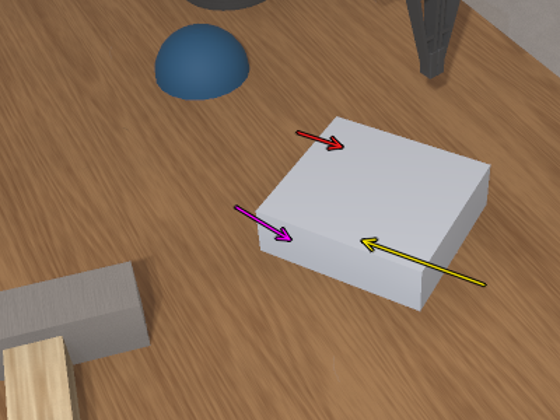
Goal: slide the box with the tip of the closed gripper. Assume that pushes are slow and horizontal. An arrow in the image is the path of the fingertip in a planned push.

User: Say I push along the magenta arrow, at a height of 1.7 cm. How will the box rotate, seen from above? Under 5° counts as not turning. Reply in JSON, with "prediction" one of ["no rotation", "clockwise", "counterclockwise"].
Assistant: {"prediction": "counterclockwise"}
